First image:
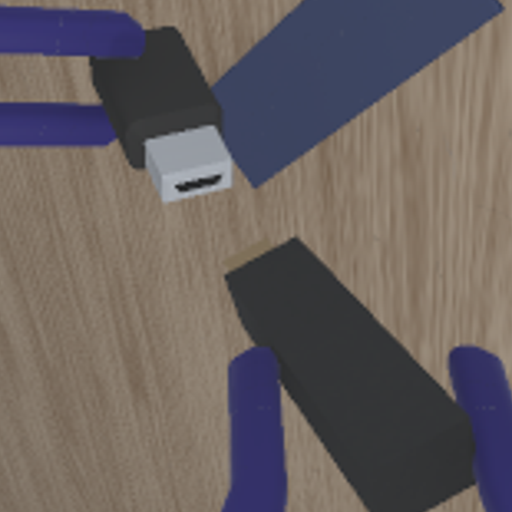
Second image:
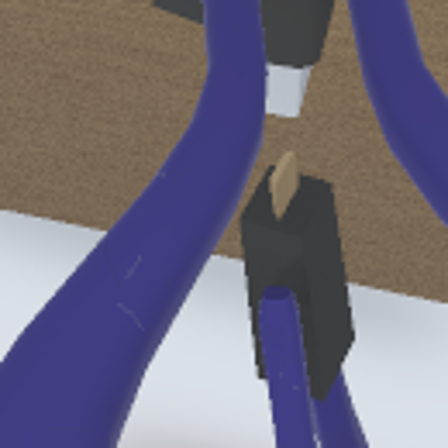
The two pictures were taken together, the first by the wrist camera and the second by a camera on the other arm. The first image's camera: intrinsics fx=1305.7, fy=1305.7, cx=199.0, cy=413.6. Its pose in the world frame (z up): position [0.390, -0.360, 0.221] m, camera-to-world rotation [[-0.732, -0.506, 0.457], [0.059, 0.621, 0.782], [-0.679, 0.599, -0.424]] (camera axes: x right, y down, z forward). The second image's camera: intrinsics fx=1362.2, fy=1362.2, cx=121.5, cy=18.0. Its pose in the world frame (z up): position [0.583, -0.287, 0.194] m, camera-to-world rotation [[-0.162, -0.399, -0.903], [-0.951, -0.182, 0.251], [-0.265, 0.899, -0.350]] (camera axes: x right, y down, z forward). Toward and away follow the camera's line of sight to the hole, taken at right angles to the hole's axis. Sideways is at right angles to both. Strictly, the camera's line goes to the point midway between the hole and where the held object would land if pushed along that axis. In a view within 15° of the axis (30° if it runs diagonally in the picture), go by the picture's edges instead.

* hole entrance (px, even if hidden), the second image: (285, 91)
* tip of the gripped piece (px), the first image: (245, 252)
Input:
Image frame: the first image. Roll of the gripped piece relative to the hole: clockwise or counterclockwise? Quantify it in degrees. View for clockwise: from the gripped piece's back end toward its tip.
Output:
counterclockwise, 13.1°
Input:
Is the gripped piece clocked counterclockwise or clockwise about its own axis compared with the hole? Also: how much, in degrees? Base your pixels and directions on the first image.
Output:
counterclockwise, 13.1°
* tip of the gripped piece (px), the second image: (281, 166)
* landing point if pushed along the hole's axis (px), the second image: (287, 84)
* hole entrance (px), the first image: (198, 183)
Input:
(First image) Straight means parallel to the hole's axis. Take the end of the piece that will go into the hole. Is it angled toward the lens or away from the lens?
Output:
Away from the lens
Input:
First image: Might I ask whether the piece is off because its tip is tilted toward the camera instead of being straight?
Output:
No
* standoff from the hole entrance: 11.0 mm
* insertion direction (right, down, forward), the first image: [-0.31, -0.73, 0.60]
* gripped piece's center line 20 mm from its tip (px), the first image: (344, 376)
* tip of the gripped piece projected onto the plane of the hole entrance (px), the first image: (209, 181)
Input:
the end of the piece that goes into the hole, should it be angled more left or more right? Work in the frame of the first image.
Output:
right
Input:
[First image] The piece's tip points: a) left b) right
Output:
a
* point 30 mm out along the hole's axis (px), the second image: (268, 300)
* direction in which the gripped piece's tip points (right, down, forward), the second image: [-0.17, -0.73, -0.66]
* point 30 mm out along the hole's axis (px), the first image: (306, 399)
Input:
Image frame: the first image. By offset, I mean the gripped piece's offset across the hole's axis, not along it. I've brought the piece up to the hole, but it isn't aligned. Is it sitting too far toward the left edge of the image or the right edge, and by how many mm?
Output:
The right edge, 1.1 mm
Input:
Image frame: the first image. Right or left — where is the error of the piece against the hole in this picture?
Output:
Right
